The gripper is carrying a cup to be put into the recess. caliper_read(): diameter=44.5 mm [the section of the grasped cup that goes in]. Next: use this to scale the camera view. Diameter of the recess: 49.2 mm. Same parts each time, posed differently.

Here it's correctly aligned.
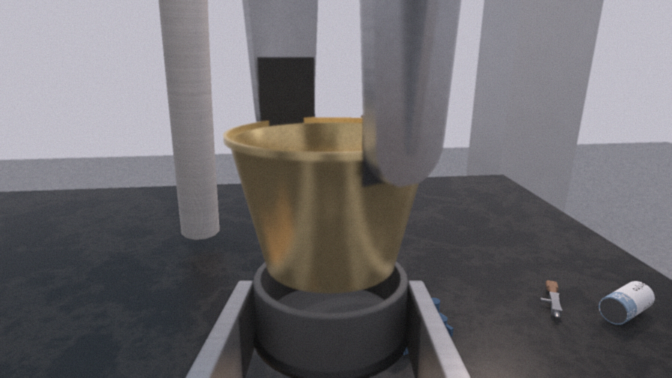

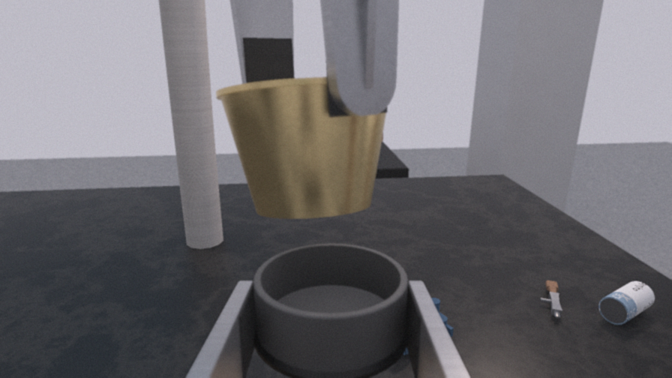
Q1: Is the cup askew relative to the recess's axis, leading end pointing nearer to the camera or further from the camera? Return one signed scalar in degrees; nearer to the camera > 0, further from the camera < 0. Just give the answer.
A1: +10
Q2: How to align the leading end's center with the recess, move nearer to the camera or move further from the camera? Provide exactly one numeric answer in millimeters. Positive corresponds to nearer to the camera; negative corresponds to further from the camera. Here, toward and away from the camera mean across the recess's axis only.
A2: +23.3
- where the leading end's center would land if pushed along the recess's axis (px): (314, 246)
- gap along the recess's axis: 16.8 mm

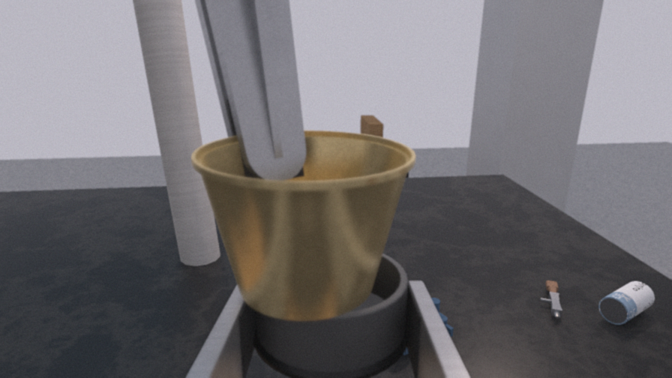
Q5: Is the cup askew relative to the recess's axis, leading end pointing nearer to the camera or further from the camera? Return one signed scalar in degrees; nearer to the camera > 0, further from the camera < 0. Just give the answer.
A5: -1
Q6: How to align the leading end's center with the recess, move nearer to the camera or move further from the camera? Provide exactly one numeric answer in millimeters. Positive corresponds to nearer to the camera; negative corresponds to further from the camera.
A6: -6.3
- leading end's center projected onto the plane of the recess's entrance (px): (306, 283)
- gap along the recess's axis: 0.7 mm

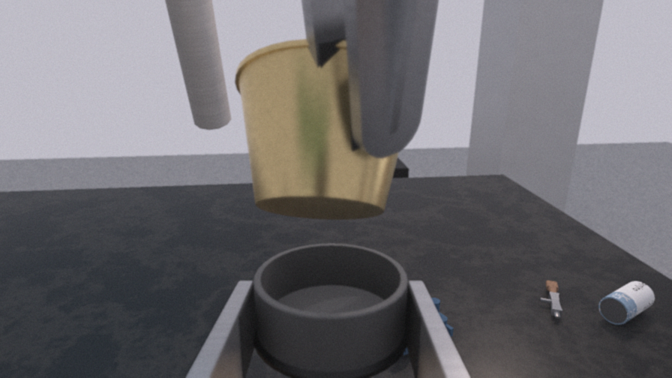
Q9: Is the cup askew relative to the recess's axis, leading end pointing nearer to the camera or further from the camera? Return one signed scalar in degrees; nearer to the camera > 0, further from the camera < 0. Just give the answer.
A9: +30
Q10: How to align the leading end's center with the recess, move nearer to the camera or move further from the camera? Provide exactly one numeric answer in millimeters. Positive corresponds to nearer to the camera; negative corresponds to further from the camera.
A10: +4.7
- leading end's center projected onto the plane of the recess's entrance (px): (320, 268)
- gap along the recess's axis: 22.6 mm

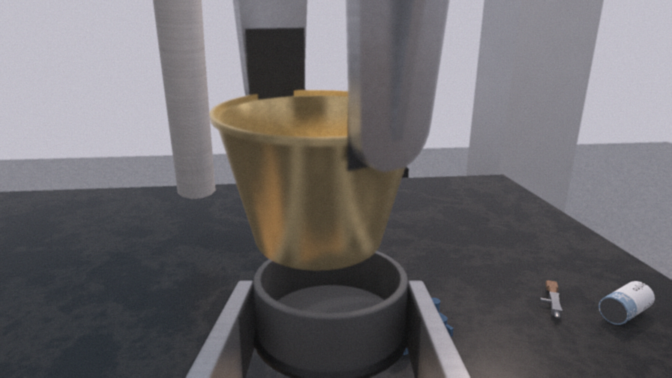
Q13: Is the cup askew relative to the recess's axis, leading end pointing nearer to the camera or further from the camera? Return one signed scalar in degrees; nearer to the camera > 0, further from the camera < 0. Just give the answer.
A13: -6
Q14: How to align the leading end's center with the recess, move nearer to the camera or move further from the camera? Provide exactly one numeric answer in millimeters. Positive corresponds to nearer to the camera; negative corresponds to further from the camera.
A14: +5.4
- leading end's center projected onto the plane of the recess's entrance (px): (319, 267)
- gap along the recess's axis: 12.6 mm

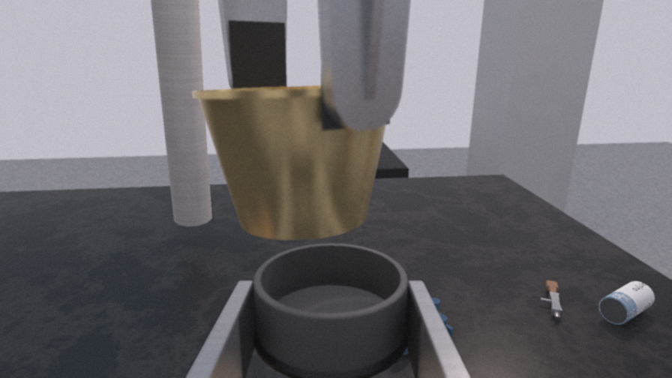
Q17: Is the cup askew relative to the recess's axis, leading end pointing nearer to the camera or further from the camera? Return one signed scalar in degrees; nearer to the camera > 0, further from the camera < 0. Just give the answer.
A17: +3
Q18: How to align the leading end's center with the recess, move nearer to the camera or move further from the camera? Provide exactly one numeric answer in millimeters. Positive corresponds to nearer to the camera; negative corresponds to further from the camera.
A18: +8.0
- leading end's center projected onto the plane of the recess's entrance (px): (304, 264)
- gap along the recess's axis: 18.3 mm

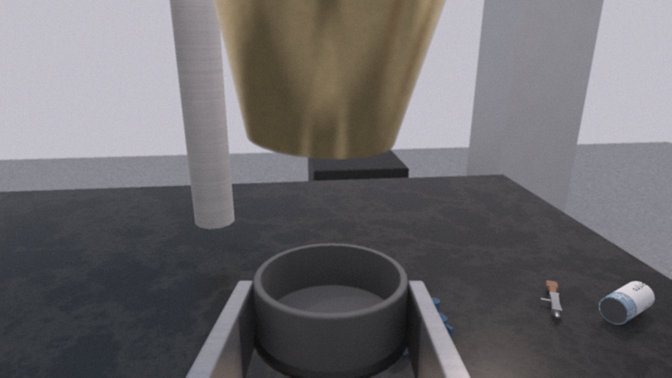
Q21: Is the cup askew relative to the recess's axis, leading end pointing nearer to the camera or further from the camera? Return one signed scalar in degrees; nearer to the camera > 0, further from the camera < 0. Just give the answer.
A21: -5
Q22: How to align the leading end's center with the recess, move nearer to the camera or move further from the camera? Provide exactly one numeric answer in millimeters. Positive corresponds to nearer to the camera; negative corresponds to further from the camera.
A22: -7.8
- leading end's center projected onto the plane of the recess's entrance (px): (322, 285)
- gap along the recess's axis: 50.7 mm

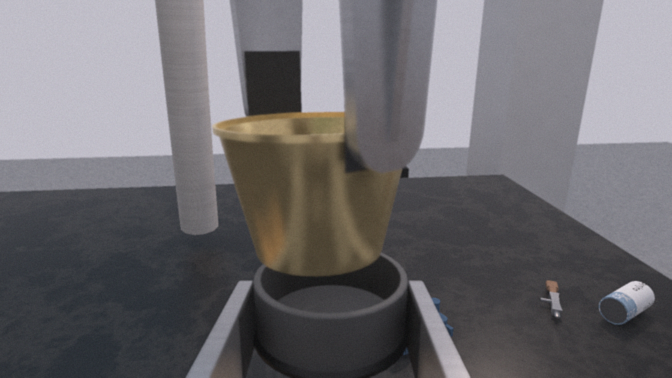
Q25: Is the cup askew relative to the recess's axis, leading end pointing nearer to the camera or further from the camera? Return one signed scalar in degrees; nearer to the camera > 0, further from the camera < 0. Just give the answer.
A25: +2
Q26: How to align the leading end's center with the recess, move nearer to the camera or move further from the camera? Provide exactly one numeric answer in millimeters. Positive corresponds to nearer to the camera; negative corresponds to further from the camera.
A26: +5.5
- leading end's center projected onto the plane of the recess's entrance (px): (319, 267)
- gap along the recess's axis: 7.6 mm
